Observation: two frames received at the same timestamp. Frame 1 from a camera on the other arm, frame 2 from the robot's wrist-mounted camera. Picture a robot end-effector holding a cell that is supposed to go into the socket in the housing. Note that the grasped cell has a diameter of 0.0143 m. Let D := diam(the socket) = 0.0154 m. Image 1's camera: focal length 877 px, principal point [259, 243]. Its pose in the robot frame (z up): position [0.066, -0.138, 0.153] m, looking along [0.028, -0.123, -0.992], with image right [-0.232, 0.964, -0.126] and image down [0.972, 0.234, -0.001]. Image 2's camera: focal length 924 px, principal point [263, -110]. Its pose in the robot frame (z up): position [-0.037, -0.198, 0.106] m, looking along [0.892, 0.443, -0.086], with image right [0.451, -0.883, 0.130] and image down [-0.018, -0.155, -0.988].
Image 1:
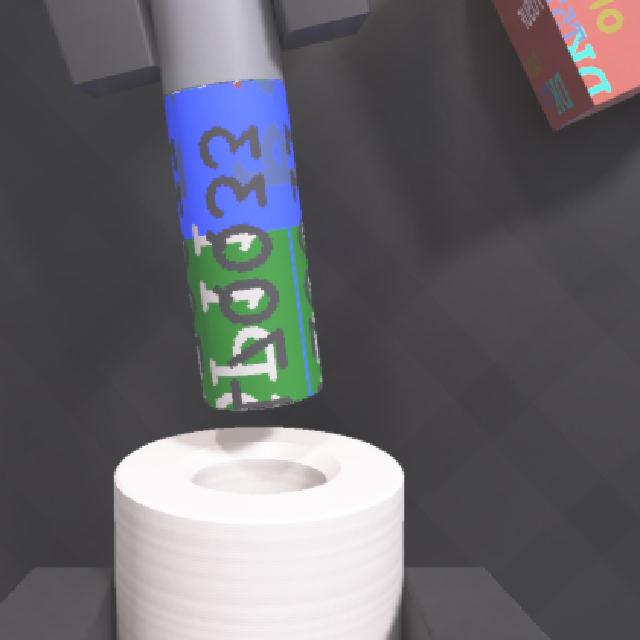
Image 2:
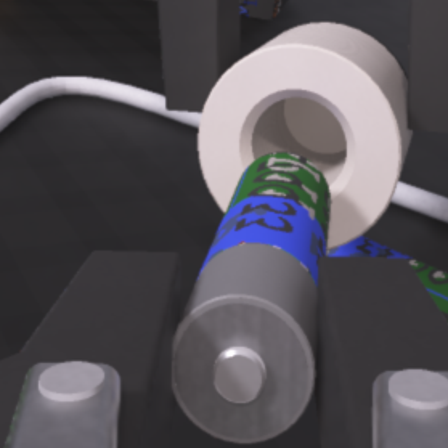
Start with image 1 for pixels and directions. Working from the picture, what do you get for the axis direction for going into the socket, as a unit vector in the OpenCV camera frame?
[0.00, 1.00, 0.07]
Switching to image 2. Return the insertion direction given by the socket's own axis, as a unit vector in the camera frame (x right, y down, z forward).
[0.23, 0.01, 0.97]
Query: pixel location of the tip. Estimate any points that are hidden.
[283, 198]
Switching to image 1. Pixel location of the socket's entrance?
[259, 465]
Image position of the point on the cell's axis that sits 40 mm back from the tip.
[219, 60]
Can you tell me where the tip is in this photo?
[263, 395]
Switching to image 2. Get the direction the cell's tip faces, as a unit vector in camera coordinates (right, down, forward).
[0.10, 0.00, 0.99]
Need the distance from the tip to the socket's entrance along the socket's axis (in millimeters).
7 mm
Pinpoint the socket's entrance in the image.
[296, 148]
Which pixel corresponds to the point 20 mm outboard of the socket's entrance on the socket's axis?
[267, 186]
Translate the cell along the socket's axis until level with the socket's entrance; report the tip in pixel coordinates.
[292, 185]
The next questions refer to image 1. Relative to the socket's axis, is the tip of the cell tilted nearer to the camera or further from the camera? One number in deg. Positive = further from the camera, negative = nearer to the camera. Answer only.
0
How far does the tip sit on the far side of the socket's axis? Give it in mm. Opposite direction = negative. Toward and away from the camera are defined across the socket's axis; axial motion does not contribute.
+6
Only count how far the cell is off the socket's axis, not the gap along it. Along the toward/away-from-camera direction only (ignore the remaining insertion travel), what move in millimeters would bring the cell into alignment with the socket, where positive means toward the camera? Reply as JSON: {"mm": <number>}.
{"mm": 6}
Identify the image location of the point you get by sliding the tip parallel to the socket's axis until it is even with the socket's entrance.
[263, 450]
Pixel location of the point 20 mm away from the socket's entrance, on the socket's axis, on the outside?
[259, 290]
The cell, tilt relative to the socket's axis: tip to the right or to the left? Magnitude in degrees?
Right, 7°
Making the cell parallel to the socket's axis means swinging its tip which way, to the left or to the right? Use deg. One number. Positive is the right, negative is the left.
-7
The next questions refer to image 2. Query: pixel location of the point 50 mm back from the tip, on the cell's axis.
[240, 371]
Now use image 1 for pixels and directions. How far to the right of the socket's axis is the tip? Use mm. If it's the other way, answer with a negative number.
+1
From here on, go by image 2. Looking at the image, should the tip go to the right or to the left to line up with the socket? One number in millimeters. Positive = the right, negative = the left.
+1
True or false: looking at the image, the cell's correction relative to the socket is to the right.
True
